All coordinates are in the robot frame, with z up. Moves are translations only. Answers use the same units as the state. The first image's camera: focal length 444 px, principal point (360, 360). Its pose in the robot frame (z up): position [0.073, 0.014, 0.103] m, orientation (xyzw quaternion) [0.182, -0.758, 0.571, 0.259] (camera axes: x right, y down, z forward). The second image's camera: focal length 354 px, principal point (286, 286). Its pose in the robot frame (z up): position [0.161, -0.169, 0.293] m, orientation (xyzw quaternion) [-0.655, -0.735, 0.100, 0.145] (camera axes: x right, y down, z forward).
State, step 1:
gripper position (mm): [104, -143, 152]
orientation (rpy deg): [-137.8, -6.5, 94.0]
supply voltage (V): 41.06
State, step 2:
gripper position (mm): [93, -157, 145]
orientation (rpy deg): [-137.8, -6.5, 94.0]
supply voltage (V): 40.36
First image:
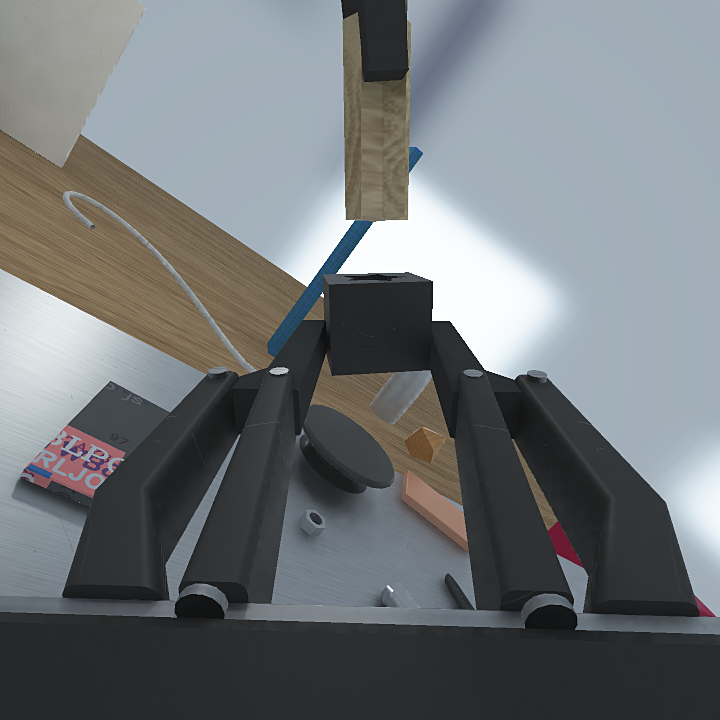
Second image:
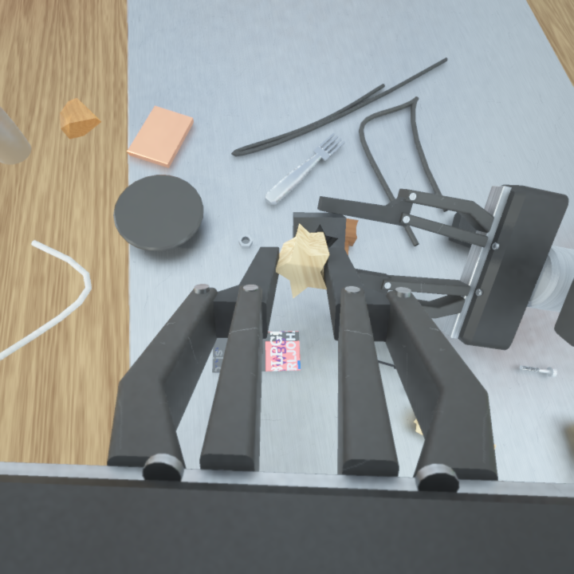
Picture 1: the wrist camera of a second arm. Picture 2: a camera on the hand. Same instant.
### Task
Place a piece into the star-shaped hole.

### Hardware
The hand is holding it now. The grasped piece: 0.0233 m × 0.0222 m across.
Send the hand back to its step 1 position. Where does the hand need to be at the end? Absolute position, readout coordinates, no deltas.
[104, -143, 152]
